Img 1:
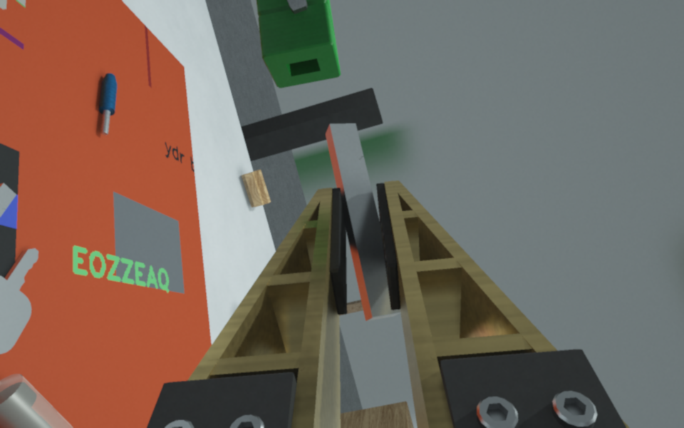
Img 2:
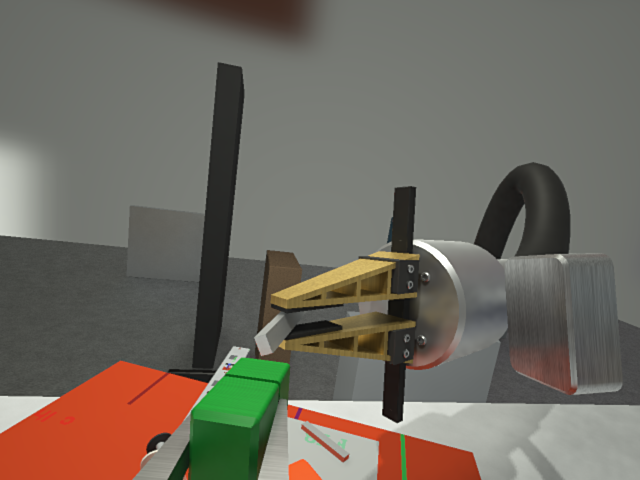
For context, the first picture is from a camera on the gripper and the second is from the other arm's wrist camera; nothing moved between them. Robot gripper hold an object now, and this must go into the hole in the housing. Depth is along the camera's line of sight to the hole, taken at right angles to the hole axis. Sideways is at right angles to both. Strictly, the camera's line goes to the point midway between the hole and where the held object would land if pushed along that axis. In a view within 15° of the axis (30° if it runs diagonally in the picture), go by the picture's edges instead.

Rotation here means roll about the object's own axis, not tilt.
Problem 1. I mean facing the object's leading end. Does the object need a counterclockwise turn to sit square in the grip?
no

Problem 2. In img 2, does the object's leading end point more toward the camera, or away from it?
toward

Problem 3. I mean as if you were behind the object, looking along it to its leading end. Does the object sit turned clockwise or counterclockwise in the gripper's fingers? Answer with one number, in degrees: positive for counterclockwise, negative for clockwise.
-21

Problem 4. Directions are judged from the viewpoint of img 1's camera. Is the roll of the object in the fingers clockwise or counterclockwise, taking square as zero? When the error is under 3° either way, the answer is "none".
clockwise

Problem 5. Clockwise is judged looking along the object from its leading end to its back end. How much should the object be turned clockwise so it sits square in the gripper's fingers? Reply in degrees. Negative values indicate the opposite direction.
+21
